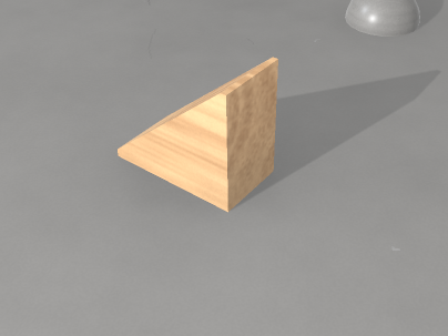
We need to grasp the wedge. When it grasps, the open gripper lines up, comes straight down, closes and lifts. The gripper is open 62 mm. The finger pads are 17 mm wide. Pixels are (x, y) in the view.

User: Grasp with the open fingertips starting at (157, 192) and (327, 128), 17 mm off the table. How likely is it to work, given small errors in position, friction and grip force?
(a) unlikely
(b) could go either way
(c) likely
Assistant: b
